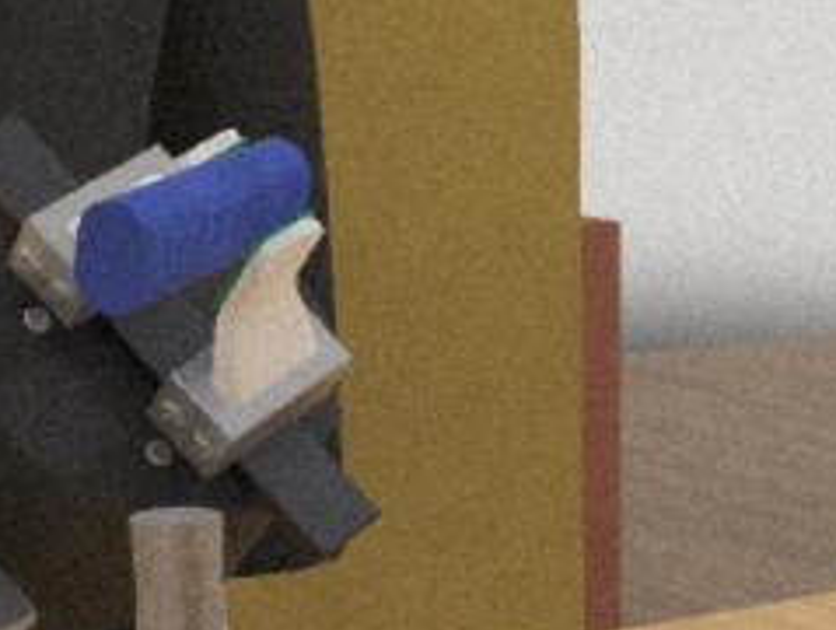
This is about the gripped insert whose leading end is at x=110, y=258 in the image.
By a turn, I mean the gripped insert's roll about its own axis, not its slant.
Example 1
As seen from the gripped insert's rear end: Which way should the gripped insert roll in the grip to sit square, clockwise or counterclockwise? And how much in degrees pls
30 degrees counterclockwise
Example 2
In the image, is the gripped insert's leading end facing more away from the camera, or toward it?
toward
